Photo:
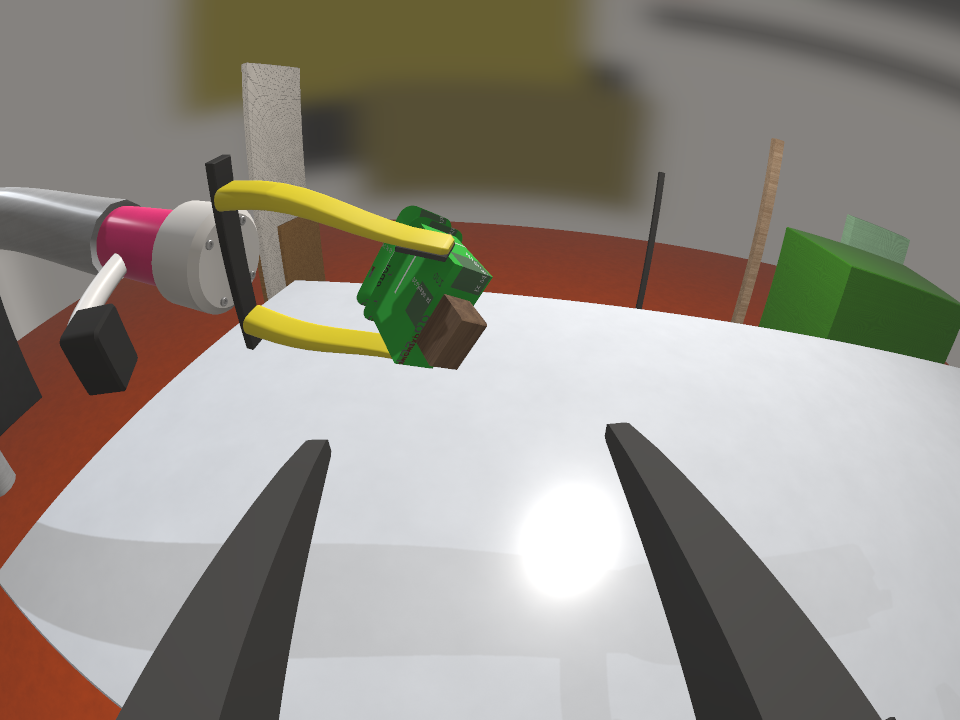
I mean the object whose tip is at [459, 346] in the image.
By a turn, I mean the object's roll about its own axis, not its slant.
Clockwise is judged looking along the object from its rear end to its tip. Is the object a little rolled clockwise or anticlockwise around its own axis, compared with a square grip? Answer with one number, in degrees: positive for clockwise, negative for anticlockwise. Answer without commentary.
-27.2
